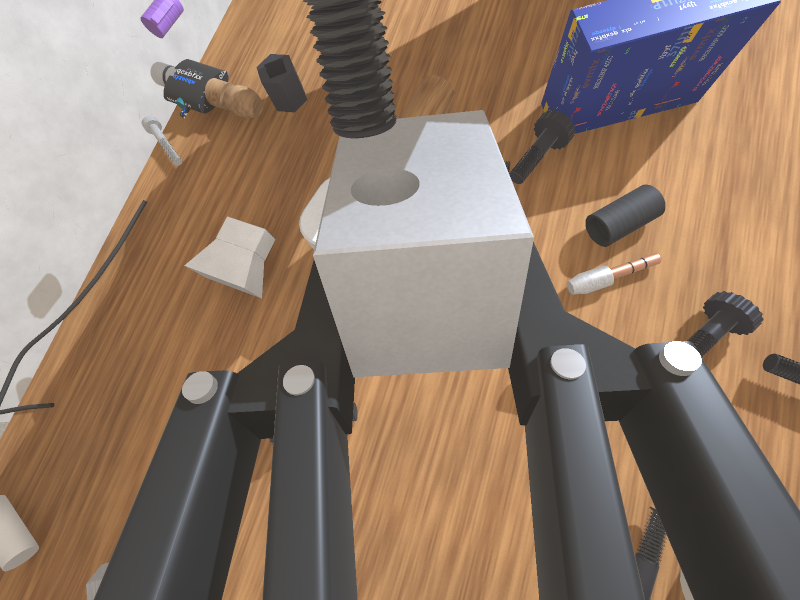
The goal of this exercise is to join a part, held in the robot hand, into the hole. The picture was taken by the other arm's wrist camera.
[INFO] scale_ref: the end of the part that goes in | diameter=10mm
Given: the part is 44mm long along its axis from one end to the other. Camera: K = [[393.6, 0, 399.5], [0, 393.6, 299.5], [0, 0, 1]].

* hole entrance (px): [385, 186]
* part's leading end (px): [364, 126]
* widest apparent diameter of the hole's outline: 69 px
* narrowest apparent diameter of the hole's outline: 36 px
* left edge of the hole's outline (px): [350, 191]
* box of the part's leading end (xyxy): [333, 114, 396, 139]
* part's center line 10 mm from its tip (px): [351, 48]
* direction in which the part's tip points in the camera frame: [0.11, 0.72, 0.68]
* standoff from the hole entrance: 6.8 mm
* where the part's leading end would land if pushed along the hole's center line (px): [371, 168]
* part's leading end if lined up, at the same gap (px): [378, 142]
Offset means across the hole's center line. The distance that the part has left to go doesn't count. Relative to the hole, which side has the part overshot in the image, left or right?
Left
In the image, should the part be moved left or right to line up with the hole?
Right
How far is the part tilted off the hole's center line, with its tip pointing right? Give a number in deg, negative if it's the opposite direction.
0
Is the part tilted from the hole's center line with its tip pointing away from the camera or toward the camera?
toward
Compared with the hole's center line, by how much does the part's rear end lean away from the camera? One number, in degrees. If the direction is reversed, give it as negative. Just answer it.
3
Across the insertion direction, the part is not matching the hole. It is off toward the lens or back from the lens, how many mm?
Back from the lens, 6.0 mm.
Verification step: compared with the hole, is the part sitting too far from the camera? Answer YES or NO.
YES
